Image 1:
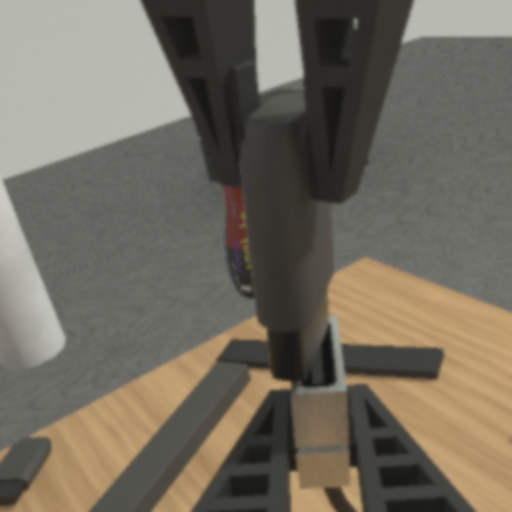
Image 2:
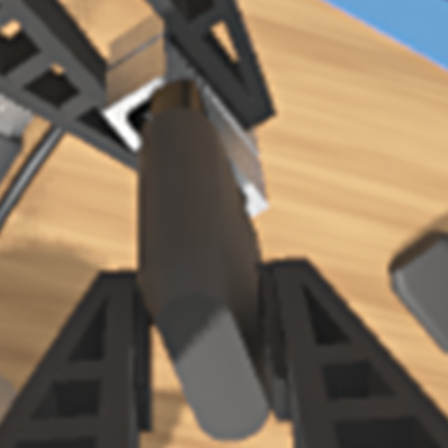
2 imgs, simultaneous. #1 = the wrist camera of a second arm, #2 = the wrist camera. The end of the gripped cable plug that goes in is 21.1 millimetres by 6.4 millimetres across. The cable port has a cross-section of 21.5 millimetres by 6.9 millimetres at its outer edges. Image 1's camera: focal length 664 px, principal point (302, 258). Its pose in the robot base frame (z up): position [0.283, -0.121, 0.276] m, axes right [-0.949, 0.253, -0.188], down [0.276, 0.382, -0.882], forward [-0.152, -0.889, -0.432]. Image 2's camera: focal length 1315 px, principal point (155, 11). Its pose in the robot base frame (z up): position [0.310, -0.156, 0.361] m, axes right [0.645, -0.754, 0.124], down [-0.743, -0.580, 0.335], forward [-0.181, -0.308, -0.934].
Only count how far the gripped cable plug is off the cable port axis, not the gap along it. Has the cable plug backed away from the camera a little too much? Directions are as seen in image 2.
No
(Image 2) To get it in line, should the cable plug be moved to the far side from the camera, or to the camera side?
To the far side from the camera, 2.9 mm.
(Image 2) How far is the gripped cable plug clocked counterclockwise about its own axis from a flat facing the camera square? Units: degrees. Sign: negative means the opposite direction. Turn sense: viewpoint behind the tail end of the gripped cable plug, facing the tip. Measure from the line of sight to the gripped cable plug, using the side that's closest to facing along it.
15
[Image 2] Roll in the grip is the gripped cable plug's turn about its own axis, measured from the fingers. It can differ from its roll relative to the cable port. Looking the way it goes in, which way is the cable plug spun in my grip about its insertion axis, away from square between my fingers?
Counterclockwise
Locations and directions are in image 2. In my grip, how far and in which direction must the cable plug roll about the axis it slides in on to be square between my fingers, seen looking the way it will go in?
16° clockwise
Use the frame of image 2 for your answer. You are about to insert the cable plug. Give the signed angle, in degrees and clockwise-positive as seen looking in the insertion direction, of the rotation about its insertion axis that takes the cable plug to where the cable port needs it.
-16°
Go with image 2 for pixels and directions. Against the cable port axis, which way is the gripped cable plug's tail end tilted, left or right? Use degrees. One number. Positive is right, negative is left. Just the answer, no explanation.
0
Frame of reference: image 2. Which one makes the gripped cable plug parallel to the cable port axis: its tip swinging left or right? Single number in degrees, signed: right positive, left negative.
0
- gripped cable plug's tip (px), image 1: (302, 347)
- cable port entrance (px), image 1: (315, 351)
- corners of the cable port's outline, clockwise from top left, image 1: (296, 321), (330, 319), (338, 386), (298, 389)
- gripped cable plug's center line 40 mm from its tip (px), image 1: (285, 136)
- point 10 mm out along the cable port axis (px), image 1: (312, 306)
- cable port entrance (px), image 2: (188, 160)
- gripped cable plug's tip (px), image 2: (196, 149)
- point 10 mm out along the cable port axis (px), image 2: (190, 199)
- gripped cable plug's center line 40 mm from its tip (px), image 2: (211, 341)
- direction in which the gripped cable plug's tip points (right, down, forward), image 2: [-0.01, -0.39, 0.92]
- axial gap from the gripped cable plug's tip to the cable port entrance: 2.5 mm
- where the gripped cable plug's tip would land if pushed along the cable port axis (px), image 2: (195, 140)
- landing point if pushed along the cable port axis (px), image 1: (302, 358)
